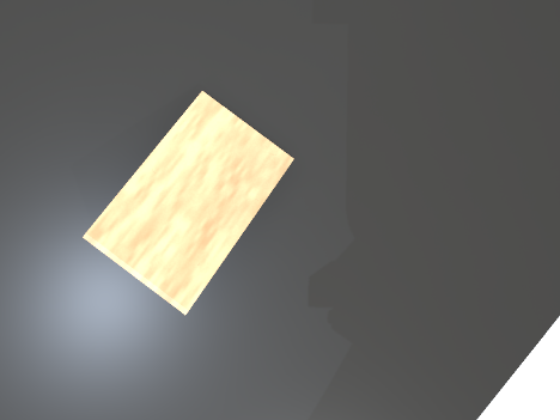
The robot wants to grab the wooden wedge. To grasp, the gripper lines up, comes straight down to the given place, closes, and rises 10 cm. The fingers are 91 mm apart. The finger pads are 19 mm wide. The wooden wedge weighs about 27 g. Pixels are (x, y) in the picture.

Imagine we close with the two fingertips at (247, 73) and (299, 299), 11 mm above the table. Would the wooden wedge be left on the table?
Yes.
